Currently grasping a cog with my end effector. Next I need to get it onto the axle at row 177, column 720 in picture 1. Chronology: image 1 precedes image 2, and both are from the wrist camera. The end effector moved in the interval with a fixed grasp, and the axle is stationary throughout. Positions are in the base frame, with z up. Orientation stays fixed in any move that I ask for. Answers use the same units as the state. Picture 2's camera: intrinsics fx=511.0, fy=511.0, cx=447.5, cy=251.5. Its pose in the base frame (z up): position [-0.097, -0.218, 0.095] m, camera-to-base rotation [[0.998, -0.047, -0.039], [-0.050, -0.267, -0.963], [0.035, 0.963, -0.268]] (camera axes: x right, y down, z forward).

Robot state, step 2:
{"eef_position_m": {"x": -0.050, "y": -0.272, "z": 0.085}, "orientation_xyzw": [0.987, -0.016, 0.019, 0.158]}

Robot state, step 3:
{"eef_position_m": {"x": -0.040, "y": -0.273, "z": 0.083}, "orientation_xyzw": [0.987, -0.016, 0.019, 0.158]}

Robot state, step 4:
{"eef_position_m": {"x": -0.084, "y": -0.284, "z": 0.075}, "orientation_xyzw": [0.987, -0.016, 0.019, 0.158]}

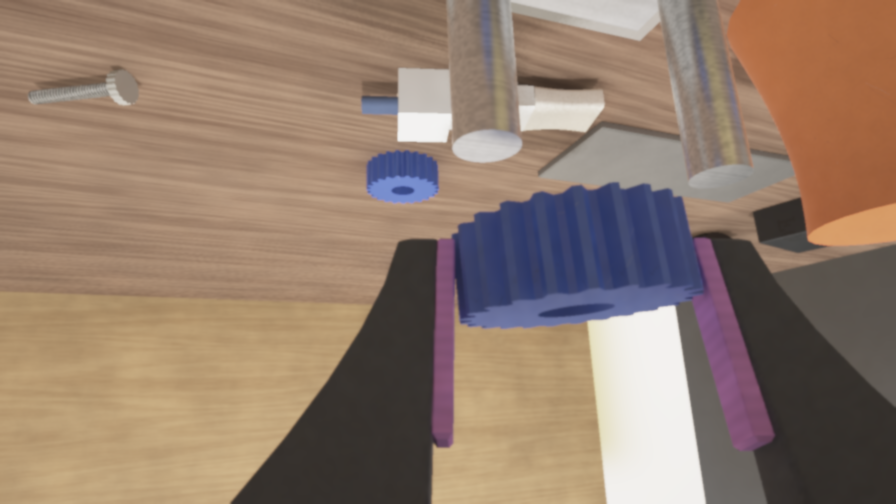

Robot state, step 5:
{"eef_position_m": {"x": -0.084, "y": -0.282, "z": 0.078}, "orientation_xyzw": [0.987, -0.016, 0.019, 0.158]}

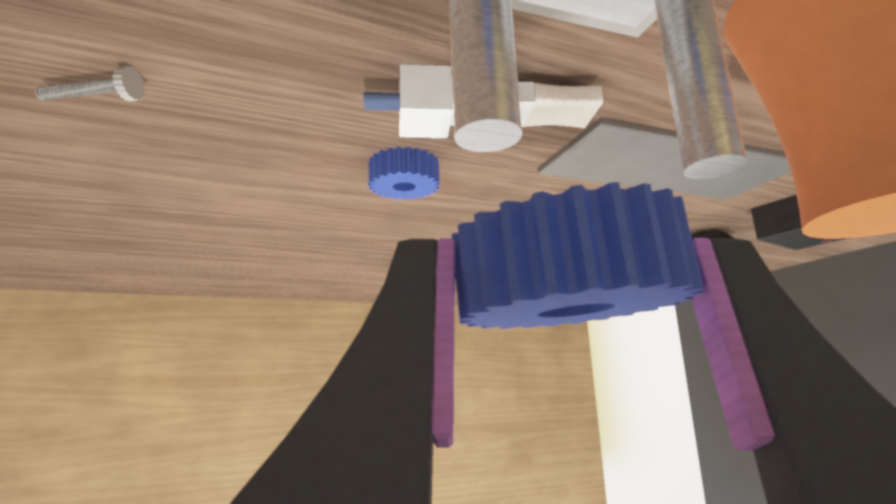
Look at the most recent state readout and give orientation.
[0.987, -0.016, 0.019, 0.158]
